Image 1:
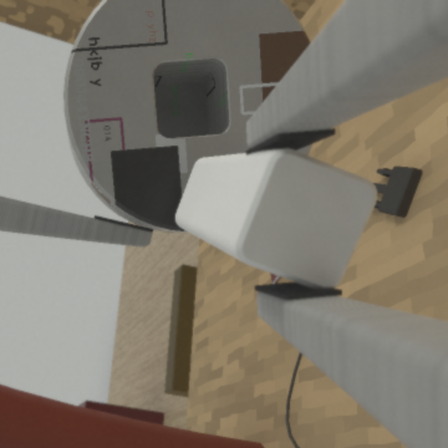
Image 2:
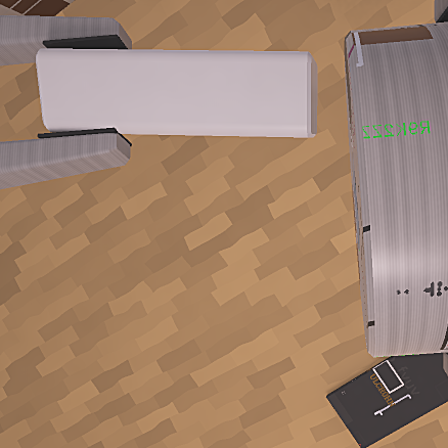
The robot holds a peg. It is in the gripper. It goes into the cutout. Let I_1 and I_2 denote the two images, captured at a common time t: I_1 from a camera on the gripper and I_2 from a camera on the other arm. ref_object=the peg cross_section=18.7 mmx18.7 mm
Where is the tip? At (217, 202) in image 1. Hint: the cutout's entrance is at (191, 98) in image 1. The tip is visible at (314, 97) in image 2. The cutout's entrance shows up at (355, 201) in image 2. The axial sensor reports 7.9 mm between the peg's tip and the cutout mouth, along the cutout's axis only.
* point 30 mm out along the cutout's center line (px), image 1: (216, 66)
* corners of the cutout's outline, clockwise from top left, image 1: (152, 62), (225, 57), (230, 133), (158, 139)
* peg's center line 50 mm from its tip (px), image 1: (281, 216)
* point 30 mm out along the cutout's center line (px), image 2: (222, 211)
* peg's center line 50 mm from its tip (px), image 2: (112, 94)
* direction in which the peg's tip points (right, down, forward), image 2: [1.00, 0.03, -0.04]
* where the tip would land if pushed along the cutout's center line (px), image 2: (346, 94)
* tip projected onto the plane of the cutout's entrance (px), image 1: (211, 203)
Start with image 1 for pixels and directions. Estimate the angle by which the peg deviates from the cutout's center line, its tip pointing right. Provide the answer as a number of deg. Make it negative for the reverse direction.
0
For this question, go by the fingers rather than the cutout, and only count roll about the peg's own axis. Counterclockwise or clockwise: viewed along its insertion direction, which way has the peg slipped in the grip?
It has slipped clockwise in the grip.
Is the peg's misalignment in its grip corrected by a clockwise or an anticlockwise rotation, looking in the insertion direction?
Anticlockwise
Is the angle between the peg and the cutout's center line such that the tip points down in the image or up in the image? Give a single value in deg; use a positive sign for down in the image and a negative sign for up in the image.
-6
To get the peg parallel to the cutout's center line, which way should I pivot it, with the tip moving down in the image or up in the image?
down
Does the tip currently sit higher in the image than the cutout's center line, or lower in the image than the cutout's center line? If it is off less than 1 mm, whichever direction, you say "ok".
lower
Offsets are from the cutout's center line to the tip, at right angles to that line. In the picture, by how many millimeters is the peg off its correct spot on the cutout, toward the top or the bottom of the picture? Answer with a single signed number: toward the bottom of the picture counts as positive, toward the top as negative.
+27.5 mm
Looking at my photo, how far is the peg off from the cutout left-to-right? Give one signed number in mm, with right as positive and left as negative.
+5.8 mm
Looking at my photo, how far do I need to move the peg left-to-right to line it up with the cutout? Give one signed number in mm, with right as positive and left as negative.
-5.8 mm
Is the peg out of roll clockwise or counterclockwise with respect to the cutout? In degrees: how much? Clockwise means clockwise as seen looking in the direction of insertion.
clockwise, 25°
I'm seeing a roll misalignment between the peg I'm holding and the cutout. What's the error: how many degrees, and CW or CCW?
25° CW
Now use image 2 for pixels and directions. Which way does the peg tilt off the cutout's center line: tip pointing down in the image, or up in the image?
down
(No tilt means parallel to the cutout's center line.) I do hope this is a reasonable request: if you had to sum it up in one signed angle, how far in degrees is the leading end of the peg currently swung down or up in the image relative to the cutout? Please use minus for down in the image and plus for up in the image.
-6°
